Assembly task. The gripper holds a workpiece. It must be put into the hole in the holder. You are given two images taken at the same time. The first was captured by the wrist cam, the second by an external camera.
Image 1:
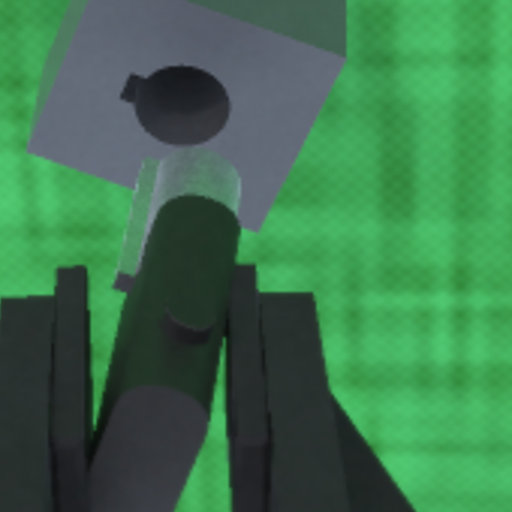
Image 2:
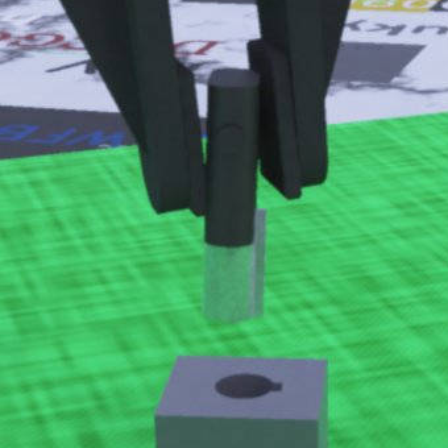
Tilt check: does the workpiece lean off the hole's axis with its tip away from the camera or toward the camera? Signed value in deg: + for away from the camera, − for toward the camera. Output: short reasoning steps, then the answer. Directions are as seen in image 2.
If it were straight, the workpiece would be seen about 68° from end-on
It's seen about 72° from end-on
Its tail end leans 72 - 68 = 4° away from the camera, so its tip points toward the camera
Answer: -4
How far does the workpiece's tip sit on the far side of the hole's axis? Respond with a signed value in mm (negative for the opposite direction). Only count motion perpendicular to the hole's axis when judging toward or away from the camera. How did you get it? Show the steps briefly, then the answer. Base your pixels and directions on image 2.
Image 2: tip at (228, 314), hole at (244, 386)
Image 1: tip at (197, 181), hole at (182, 106)
Let g be the gap along the axis, d the offset away from image 2's camera, and s the offset to the right in image 2
s ≈ -1.8 mm
In image 2 it looks 9.5 mm out along the axis: 0.91 g + 0.42 d = 9.5
In image 1 it looks 5.8 mm out along the axis: 0.54 g + 0.84 d - 0.12 s = 5.8
Solving: g = 10.5 mm, d = -0.1 mm
Answer: -0.1
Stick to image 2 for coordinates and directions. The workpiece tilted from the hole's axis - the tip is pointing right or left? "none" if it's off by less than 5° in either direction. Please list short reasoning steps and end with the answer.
Tip at (228, 314)
30 mm back along its center line: (234, 89)
If it were straight, that would be at (221, 92)
The difference has a component of 12.9 px right
At about 7.92 px/mm, that's 12.9 / 7.92 = 1.6 mm
Its tail end leans asin(1.6 / 30) = 3° that way, so its tip points left
Answer: none
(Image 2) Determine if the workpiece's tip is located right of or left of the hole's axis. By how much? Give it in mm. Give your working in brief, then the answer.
Tip at (228, 314), hole at (244, 386)
Gap along the axis ≈ 10.6 mm
Pushed straight in, it lands at (230, 387)
Its miss has a component of 13.5 px left
Scale that way ≈ 7.42 px/mm
Offset = 13.5 / 7.42 = 1.8 mm
Answer: Left, 1.8 mm
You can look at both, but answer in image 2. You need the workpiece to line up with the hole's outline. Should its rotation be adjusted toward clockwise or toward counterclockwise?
It should be adjusted toward clockwise.
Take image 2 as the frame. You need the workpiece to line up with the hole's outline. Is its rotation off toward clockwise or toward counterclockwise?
It's off toward counterclockwise.
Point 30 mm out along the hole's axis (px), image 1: (159, 330)
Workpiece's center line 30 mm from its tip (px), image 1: (145, 450)
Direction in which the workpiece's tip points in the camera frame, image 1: [0.19, -0.57, 0.80]
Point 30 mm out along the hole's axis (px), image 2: (238, 173)
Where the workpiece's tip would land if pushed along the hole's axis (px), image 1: (203, 109)
